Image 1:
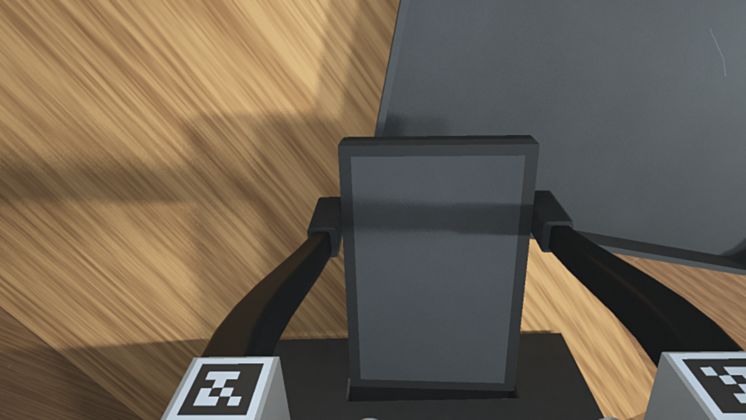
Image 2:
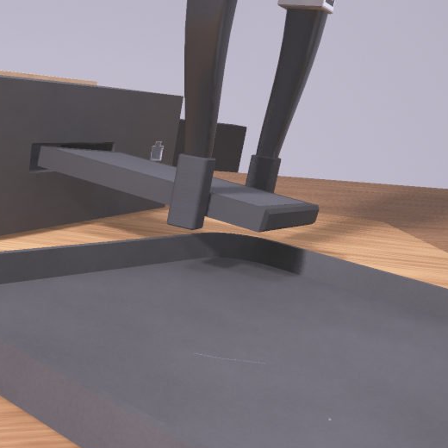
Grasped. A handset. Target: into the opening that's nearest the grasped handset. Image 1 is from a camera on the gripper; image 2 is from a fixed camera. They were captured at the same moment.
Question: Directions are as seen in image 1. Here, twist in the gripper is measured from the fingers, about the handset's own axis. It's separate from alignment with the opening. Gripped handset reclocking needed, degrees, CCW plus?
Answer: +1.5°

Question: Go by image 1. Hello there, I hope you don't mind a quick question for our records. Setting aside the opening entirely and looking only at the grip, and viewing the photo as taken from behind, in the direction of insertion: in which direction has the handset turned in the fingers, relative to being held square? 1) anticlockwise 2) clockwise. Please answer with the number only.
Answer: 2

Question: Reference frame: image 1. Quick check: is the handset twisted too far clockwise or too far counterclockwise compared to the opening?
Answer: clockwise

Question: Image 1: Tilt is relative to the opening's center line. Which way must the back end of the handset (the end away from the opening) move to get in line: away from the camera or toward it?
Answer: Toward it
